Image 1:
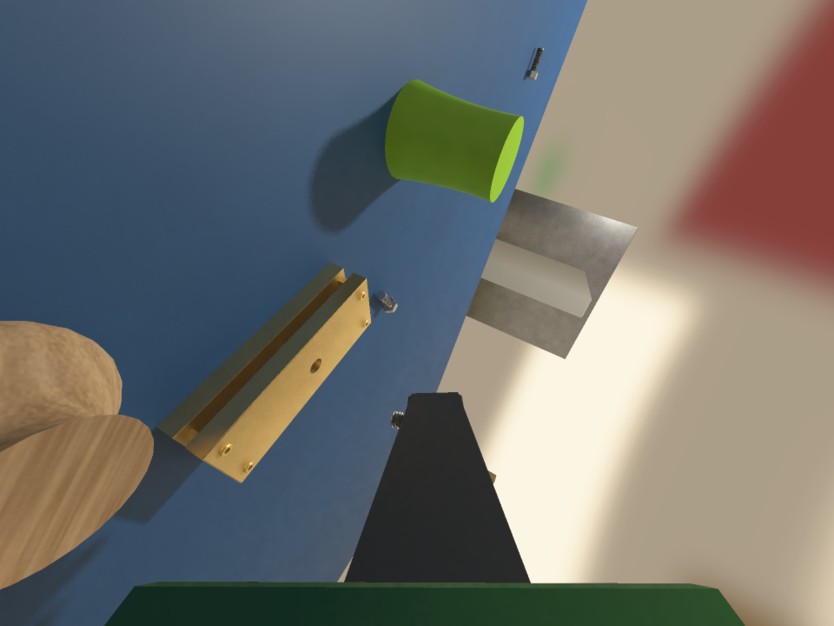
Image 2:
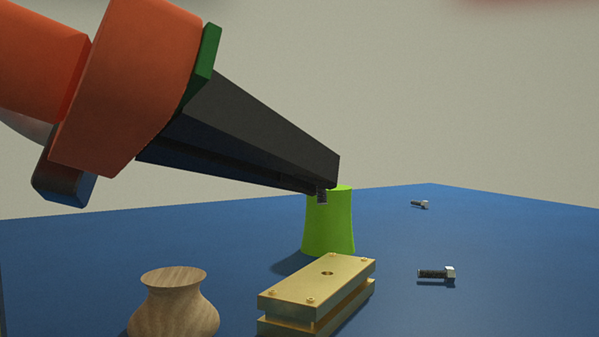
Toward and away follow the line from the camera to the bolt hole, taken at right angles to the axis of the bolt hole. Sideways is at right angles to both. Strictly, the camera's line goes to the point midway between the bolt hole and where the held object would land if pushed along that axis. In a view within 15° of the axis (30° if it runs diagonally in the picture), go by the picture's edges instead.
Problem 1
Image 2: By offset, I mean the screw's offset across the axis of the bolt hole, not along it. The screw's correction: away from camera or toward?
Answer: Away from the camera.
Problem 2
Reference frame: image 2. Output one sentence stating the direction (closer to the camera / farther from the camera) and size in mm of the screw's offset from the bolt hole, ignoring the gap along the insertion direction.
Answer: The screw is 3 mm closer to the camera.
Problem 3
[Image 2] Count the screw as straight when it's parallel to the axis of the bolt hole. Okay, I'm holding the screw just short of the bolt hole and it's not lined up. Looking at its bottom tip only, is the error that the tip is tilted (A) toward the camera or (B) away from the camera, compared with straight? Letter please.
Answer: A
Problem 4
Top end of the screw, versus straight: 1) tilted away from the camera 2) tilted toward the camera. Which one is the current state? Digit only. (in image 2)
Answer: 1
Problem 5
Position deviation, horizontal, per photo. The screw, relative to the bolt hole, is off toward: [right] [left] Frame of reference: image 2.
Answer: Left
